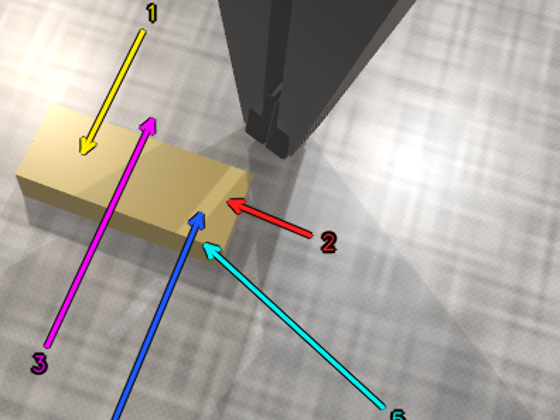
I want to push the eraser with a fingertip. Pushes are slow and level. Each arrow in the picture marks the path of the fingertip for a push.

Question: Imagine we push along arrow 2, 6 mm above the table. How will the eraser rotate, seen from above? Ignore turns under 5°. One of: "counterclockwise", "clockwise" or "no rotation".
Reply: no rotation
